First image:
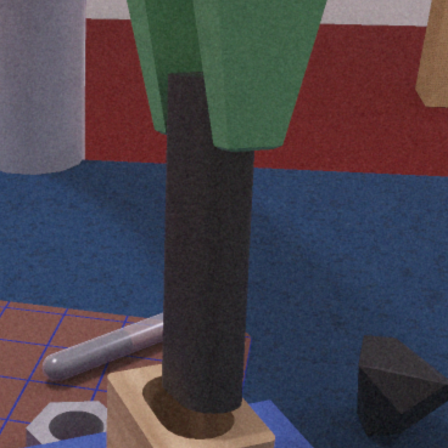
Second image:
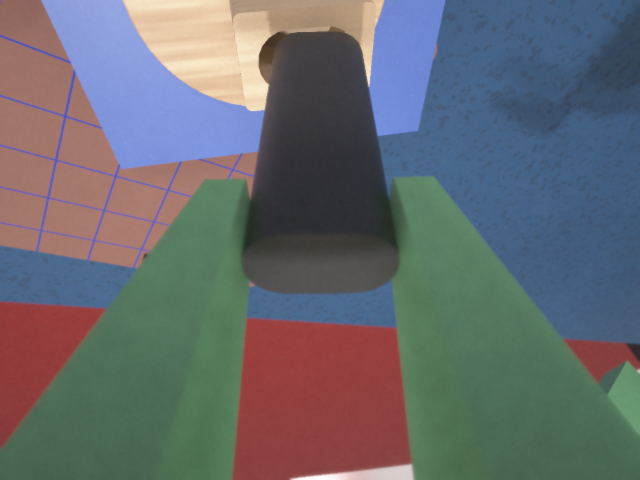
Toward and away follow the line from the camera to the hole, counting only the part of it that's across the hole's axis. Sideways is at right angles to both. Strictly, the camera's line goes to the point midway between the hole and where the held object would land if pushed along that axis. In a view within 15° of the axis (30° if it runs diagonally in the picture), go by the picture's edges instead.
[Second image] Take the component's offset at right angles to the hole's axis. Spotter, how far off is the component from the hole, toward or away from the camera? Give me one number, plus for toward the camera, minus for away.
+1 mm

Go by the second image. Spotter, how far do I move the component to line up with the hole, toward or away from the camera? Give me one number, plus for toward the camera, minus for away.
-1 mm

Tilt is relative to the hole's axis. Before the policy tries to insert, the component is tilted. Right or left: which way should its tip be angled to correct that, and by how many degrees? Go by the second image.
Left, 9 degrees

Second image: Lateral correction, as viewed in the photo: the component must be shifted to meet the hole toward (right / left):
Left

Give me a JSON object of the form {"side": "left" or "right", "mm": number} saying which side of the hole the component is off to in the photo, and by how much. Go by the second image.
{"side": "right", "mm": 3}

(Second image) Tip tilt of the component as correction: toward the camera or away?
As correction, the tip should be tilted 7° toward the camera.

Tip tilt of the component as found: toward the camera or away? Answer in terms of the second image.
As found, the tip is tilted 7° away from the camera.
